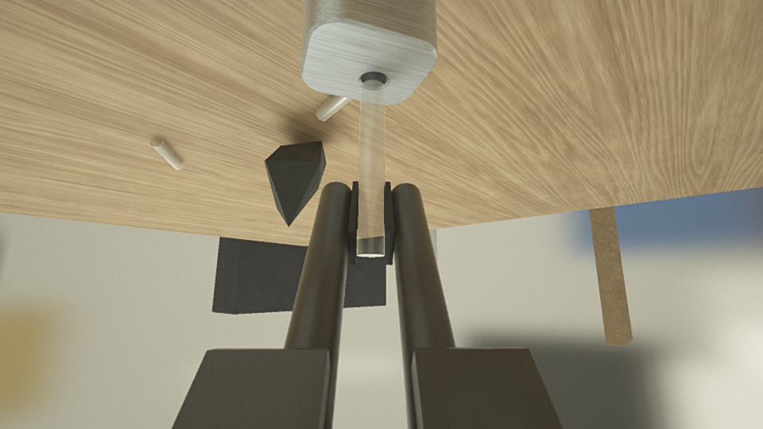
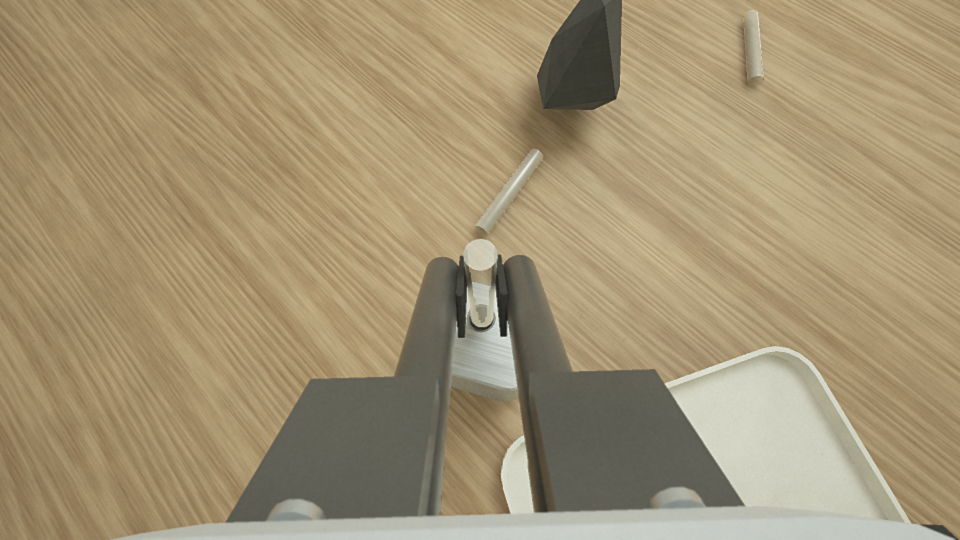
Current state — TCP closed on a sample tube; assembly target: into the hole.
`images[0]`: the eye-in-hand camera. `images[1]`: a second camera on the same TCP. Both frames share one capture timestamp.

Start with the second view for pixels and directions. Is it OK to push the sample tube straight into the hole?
Yes. It's lined up and straight, so guide it straight in.
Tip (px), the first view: (372, 86)
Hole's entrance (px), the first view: (373, 81)
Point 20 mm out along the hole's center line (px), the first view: (373, 128)
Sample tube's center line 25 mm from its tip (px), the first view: (372, 146)
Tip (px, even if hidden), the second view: (482, 316)
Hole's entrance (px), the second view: (481, 318)
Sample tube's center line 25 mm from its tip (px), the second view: (481, 298)
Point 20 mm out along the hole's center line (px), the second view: (480, 304)
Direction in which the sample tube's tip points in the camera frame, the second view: [0.00, 0.37, 0.93]
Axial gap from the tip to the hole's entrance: 2.2 mm
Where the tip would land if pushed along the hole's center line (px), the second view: (482, 318)
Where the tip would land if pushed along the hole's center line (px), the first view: (372, 81)

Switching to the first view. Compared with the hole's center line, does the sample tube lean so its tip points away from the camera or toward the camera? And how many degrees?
0°
